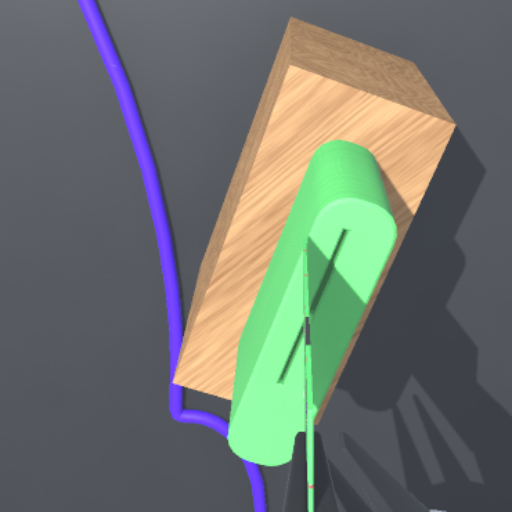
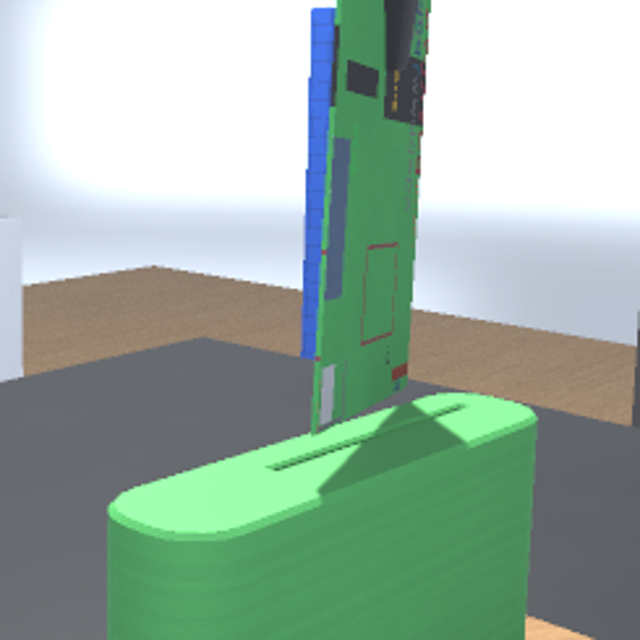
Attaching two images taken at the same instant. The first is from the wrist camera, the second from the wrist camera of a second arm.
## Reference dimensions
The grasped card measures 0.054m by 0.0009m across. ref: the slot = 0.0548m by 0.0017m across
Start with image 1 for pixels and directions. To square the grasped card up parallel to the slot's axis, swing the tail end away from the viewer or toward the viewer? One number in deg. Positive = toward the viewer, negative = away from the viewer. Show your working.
Tip at [305, 323]
50 mm back along its center line: [307, 425]
If it were straight, that would be at [308, 442]
The difference has a component of 16.6 px toward the viewer
At about 3.61 px/mm, that's 16.6 / 3.61 = 4.6 mm
Its tail end leans asin(4.6 / 50) = 5° that way, so its tip points away from the viewer
Answer: -5
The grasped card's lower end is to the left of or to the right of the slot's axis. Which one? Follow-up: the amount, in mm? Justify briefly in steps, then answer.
Tip at [305, 323], slot at [312, 311]
Gap along the axis ≈ 4.5 mm
Pushed straight in, it lands at [304, 314]
Its miss has a component of 7.6 px to the left
Scale that way ≈ 3.43 px/mm
Offset = 7.6 / 3.43 = 2.2 mm
Answer: 2.2 mm left
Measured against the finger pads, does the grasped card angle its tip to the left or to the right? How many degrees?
0 degrees
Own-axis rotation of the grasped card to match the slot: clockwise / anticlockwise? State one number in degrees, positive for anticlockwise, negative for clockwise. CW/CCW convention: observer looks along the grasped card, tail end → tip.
-21
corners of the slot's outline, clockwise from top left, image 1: [343, 231], [348, 233], [283, 384], [278, 382]
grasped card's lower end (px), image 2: [364, 409]
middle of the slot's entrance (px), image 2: [377, 433]
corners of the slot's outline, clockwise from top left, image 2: [271, 466], [458, 404], [465, 406], [279, 468]
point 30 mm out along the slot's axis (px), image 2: [383, 265]
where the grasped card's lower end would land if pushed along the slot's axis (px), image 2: [363, 433]
